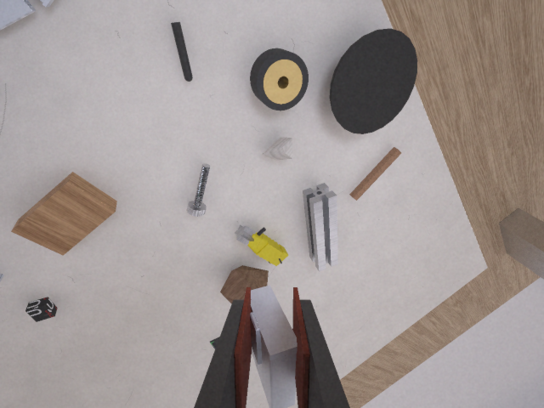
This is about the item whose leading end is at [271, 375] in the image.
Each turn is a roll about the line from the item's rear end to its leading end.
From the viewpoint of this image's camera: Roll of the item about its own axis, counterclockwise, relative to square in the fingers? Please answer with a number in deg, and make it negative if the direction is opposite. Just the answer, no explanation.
20
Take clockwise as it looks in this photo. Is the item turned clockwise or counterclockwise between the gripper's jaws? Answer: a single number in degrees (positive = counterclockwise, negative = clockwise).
20
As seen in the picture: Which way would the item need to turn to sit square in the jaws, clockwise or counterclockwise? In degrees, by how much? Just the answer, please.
20° clockwise
